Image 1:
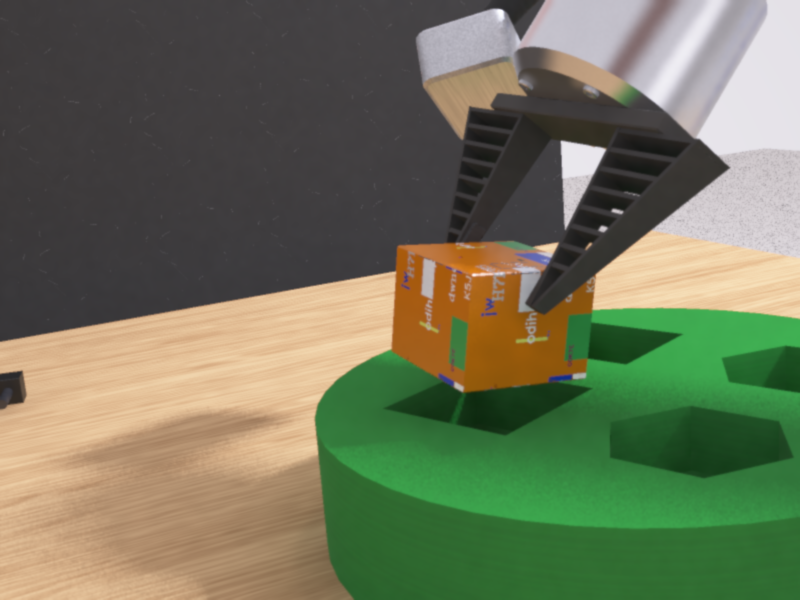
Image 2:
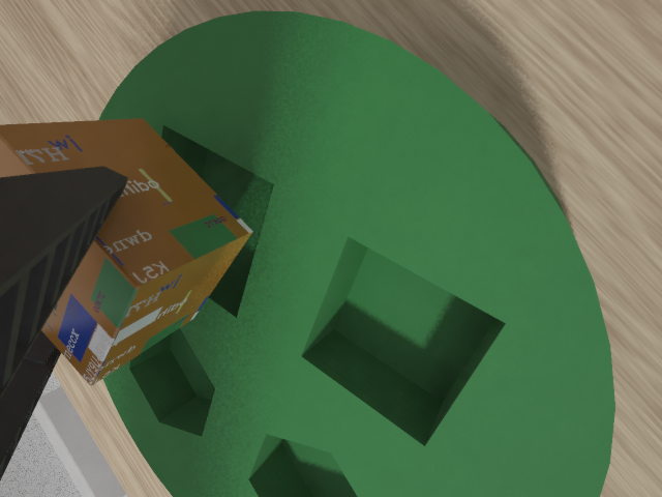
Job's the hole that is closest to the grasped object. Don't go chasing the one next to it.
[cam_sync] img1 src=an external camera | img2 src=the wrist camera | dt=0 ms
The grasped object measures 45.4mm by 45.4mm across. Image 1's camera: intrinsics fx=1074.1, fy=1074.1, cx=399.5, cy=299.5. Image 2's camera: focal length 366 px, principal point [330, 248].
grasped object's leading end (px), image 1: [485, 365]
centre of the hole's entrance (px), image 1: [488, 398]
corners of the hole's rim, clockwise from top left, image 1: [382, 408], [474, 367], [593, 388], [505, 435]
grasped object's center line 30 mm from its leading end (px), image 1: [493, 274]
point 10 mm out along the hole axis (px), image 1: [486, 369]
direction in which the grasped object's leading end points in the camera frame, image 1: [-0.06, 0.97, 0.23]
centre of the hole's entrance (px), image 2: [200, 222]
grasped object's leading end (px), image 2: [171, 227]
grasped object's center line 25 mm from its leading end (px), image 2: [92, 255]
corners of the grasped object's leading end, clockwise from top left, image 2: [143, 118], [254, 230], [194, 317], [107, 224]
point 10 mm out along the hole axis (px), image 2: [175, 227]
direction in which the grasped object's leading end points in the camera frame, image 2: [0.44, -0.34, 0.83]
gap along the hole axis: 11 mm
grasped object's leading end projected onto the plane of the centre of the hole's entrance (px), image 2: [200, 221]
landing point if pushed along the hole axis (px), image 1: [487, 398]
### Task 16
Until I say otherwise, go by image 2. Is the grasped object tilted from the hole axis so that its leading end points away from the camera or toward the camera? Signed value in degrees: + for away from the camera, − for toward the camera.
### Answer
1.3
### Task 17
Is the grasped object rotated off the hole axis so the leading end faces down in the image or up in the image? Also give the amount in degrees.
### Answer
up, 7.7°
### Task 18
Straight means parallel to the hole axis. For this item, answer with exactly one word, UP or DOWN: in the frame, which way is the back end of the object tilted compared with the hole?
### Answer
DOWN
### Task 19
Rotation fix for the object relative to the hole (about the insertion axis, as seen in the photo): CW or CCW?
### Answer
CCW
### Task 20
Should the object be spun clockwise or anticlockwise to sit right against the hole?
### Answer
anticlockwise
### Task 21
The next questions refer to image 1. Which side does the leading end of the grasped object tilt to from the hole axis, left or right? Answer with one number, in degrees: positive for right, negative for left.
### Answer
-7.8
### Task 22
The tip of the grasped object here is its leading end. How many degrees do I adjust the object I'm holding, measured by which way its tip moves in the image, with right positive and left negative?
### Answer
7.8°
